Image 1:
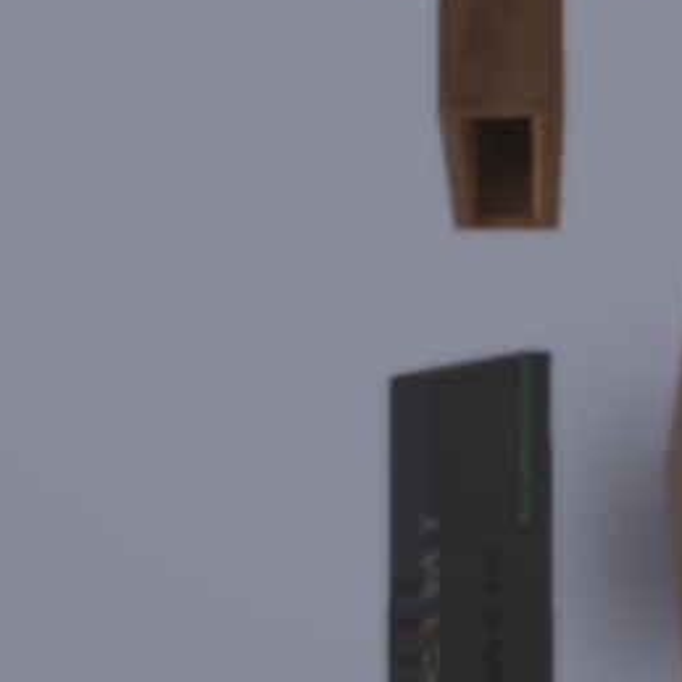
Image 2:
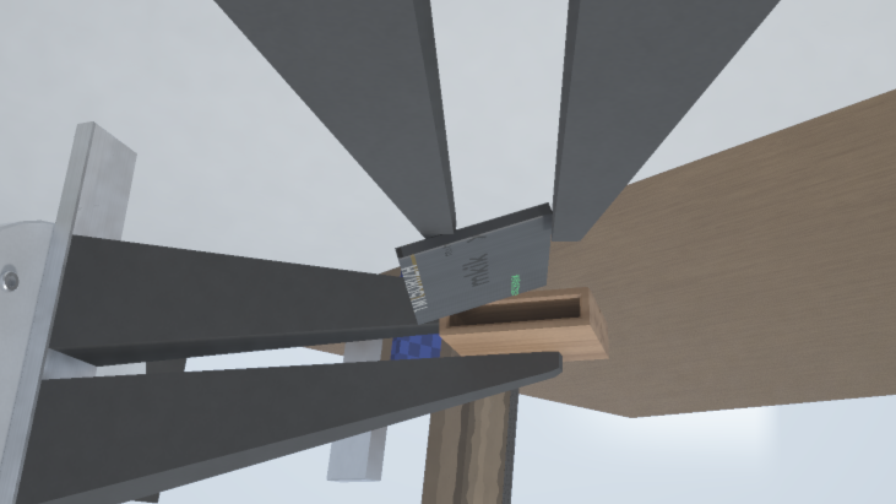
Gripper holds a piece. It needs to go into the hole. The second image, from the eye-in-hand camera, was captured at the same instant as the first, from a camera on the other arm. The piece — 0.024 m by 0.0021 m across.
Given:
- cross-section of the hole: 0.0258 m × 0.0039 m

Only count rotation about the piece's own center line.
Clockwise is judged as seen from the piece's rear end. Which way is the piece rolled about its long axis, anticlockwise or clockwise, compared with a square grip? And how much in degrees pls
18° anticlockwise
